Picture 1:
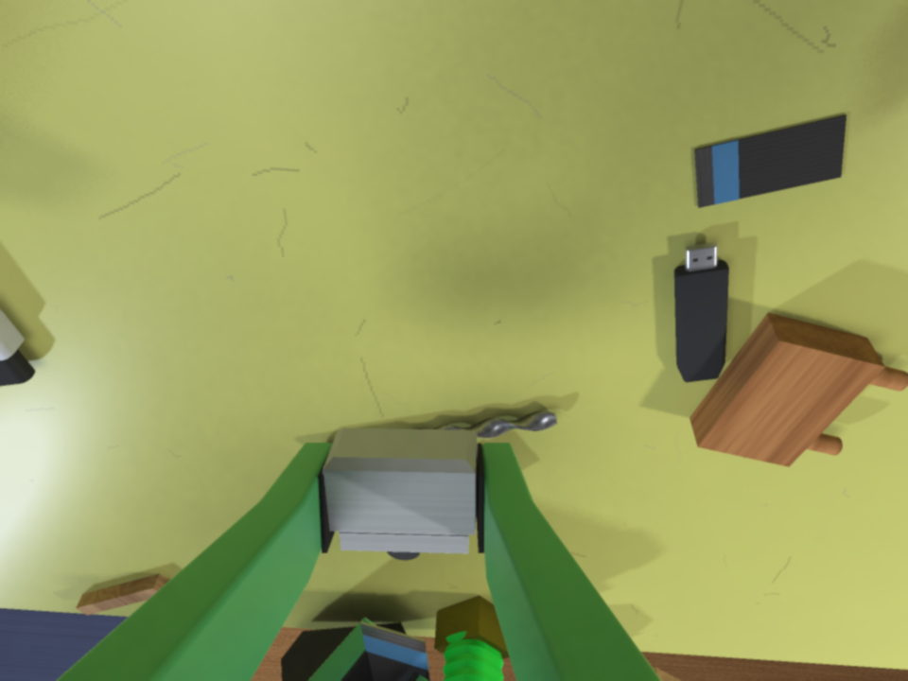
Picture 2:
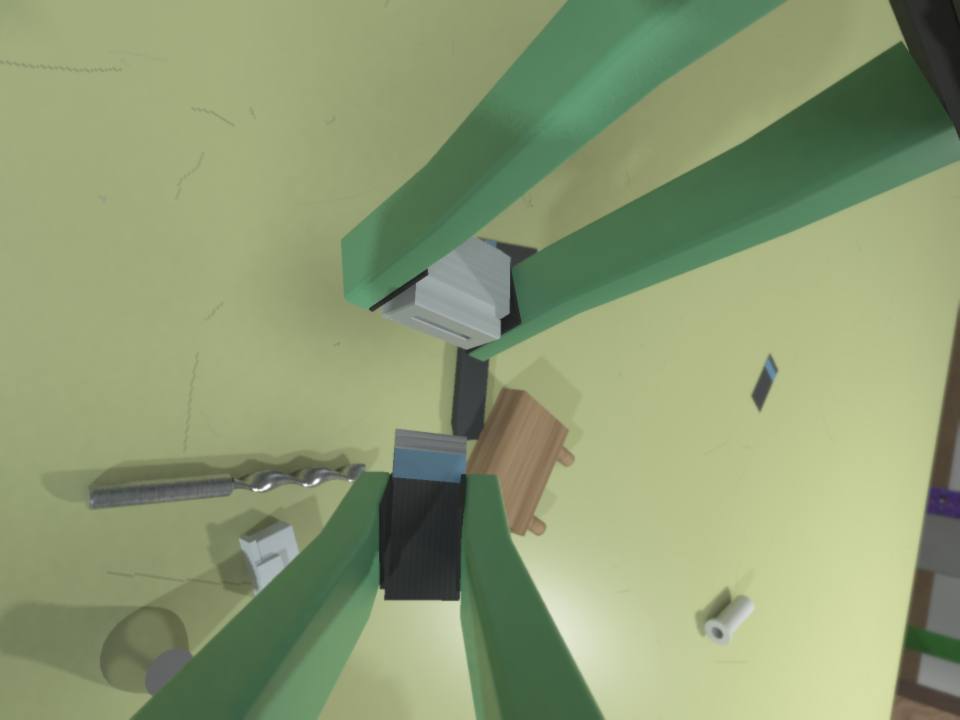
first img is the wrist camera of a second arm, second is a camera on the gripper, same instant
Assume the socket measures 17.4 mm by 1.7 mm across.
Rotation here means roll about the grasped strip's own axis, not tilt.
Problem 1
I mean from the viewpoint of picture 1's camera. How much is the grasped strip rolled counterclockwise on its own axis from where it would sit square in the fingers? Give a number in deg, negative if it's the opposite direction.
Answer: 28
